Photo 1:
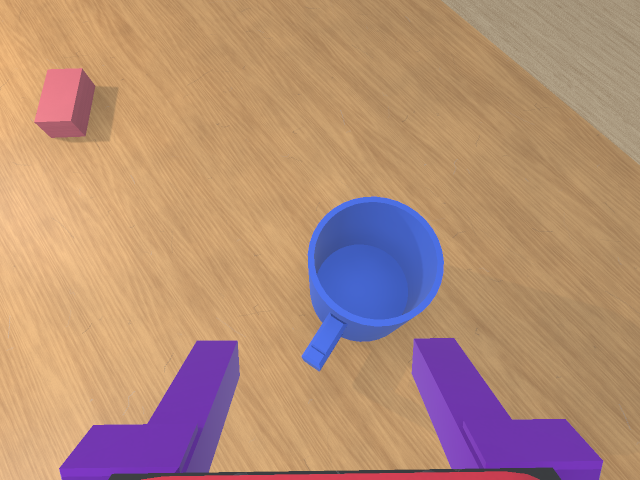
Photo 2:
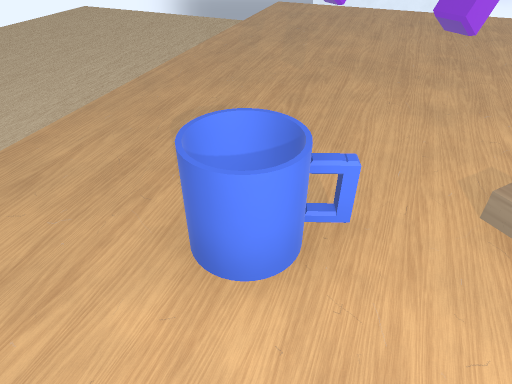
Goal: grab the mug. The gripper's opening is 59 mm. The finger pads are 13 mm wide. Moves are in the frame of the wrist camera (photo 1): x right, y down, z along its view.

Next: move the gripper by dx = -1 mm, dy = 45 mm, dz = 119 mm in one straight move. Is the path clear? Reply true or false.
true

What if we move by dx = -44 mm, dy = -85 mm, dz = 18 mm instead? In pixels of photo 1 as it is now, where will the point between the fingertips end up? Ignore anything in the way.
[213, 122]

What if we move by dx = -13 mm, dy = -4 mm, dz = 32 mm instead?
[294, 323]

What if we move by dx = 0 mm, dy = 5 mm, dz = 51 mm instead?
[324, 333]

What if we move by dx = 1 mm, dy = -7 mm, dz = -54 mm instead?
[333, 399]

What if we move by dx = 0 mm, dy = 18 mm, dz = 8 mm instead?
[325, 399]

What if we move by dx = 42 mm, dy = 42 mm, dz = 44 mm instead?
[415, 417]

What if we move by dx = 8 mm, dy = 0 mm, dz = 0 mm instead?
[349, 354]

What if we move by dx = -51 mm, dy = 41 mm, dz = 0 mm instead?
[176, 475]
